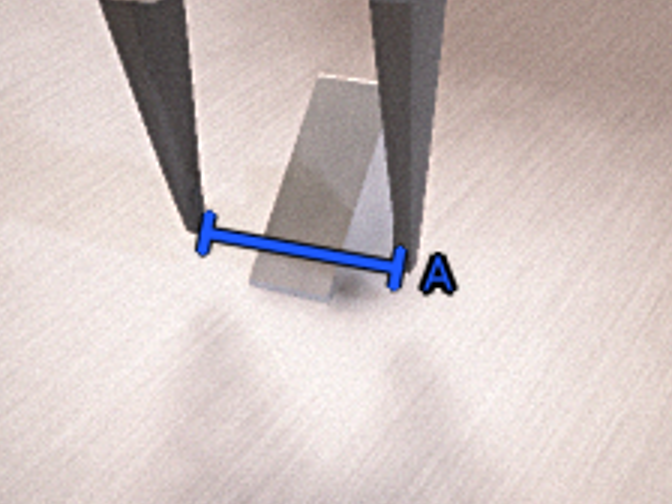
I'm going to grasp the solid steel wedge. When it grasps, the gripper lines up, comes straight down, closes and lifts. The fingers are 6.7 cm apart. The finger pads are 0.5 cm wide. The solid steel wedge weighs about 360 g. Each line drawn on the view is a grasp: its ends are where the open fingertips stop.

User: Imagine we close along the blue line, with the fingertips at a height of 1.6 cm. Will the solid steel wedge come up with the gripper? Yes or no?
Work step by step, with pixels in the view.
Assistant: Open fingertips: (205, 233) and (397, 268)
Way in: clear.
Between the pads: nothing. They close 0.8 cm short of it.
Answer: No
